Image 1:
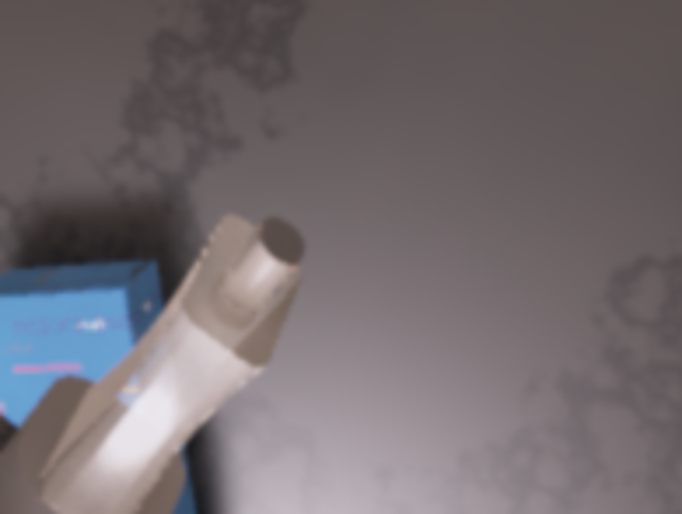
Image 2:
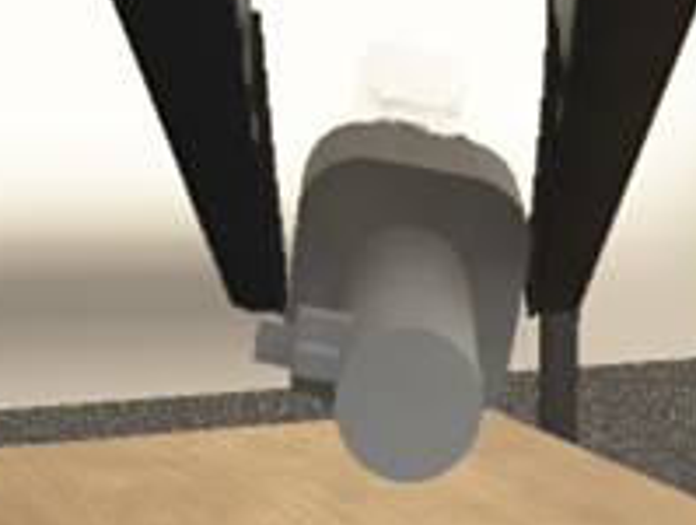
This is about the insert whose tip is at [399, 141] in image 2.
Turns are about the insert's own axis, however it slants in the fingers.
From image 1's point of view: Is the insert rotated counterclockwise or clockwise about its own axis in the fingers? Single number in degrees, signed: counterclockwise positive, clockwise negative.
9

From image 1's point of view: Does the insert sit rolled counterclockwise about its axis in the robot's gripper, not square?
yes

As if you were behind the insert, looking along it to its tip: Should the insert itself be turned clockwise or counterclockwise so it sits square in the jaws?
counterclockwise
